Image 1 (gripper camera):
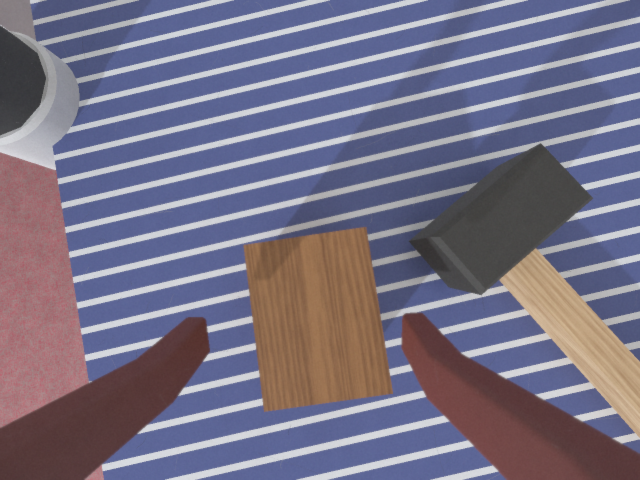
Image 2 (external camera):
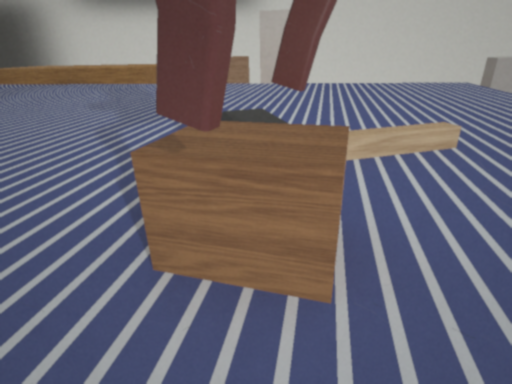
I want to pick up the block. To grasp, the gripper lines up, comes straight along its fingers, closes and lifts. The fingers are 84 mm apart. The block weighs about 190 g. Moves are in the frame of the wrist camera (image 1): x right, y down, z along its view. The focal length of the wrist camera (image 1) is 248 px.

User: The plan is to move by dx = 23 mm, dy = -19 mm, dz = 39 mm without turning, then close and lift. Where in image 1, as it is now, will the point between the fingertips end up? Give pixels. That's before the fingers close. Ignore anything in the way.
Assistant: [347, 277]

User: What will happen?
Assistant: A finger hits the block on the way in.

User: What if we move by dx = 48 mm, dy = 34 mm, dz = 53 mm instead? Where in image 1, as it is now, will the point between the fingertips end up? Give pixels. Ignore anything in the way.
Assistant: [383, 356]

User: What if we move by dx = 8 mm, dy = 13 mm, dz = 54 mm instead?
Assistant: [321, 322]

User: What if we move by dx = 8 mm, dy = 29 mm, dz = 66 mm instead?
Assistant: [321, 339]

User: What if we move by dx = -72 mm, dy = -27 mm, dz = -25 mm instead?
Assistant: [82, 280]

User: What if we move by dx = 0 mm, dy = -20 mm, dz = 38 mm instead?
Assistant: [308, 274]

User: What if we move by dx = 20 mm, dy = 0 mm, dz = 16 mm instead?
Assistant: [347, 322]

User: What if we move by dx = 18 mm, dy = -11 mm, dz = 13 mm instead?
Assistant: [342, 302]
